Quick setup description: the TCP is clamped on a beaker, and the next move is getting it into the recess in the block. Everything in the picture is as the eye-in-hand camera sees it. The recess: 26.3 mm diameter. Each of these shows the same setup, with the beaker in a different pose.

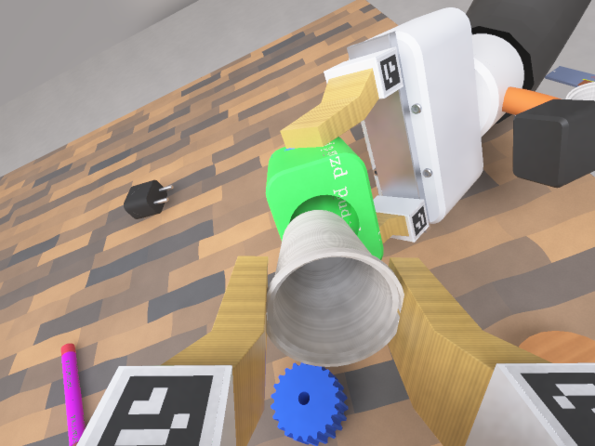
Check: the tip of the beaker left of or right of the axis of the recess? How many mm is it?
3.6 mm left
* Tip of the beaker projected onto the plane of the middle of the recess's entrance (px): [314, 230]
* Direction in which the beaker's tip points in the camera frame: [-0.04, -0.41, 0.91]

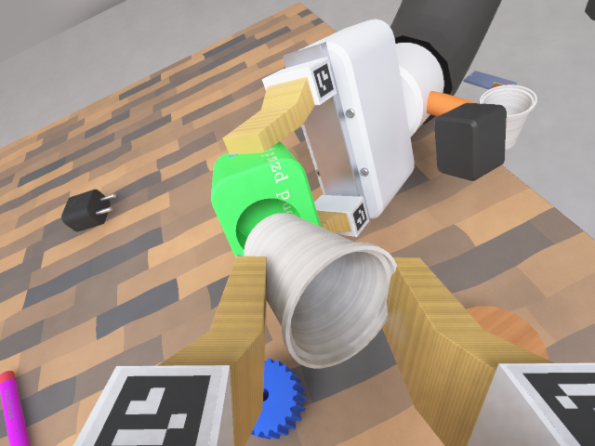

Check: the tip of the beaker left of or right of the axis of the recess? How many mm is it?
0.8 mm right

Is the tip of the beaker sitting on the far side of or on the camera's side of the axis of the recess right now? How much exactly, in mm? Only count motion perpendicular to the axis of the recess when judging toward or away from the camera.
2.6 mm to the camera's side
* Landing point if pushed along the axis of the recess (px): [270, 223]
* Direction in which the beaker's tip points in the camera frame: [-0.49, -0.36, 0.79]

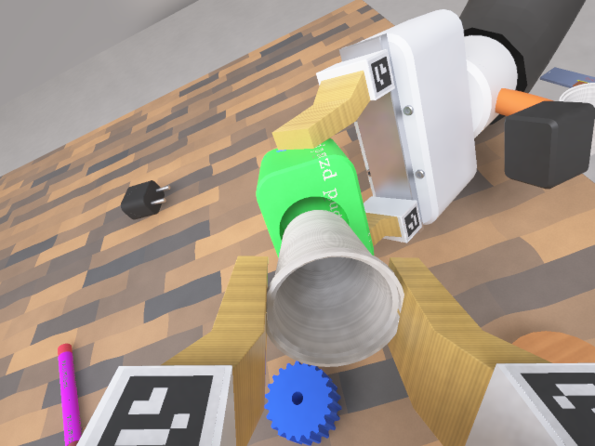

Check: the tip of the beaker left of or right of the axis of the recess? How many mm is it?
0.0 mm

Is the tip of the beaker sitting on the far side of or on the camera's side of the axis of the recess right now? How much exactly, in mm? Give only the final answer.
0.0 mm
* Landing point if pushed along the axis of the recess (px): [314, 229]
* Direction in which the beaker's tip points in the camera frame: [-0.04, -0.41, 0.91]

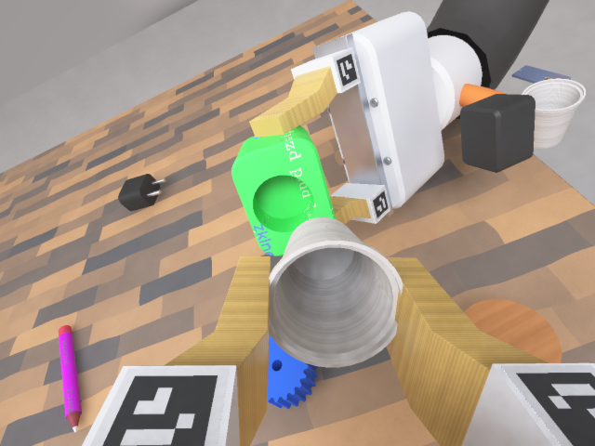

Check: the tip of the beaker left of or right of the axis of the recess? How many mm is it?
12.0 mm right

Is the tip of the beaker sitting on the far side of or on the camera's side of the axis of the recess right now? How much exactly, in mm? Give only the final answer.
6.9 mm to the far side
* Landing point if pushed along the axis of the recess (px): [313, 215]
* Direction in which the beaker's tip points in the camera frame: [0.01, -0.29, 0.96]

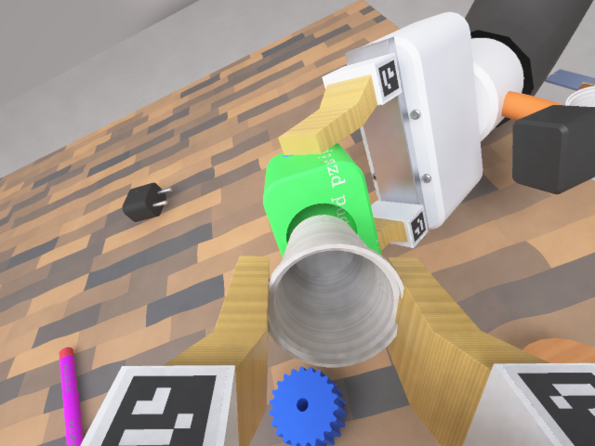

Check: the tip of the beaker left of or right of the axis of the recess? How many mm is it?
0.7 mm left

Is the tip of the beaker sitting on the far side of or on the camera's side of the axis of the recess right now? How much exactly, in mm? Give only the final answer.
0.5 mm to the far side
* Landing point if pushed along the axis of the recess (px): [320, 238]
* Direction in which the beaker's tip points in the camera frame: [0.01, -0.33, 0.94]

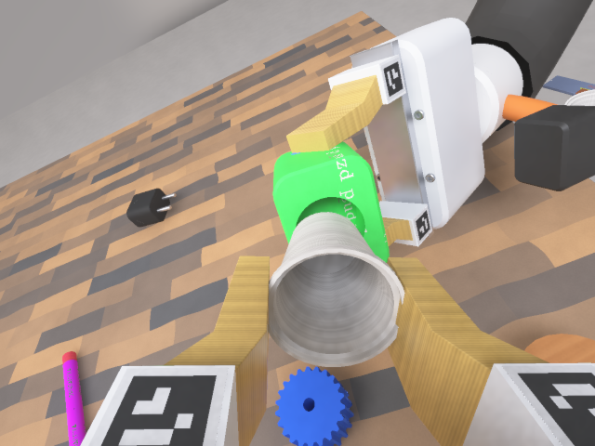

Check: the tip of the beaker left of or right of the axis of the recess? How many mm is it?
3.3 mm left
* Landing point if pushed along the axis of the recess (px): [321, 232]
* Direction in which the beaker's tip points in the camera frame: [0.04, -0.37, 0.93]

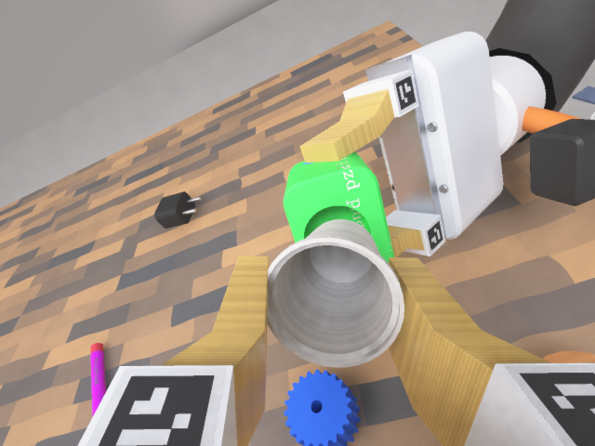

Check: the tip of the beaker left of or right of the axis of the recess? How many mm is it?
0.2 mm right

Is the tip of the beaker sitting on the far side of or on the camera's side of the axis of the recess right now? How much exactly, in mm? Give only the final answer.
0.9 mm to the camera's side
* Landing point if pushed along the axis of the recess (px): [337, 235]
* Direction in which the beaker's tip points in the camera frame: [0.22, -0.26, 0.94]

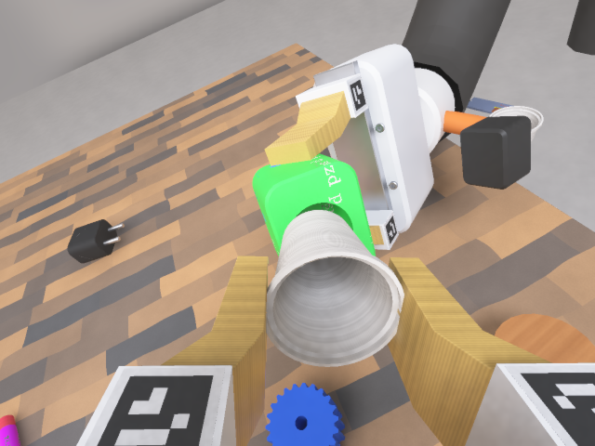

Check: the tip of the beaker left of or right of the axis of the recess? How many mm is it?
5.4 mm left

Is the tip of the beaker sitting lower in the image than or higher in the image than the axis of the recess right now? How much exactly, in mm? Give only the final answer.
2.3 mm higher
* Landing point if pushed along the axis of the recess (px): [307, 231]
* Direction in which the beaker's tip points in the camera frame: [-0.04, -0.41, 0.91]
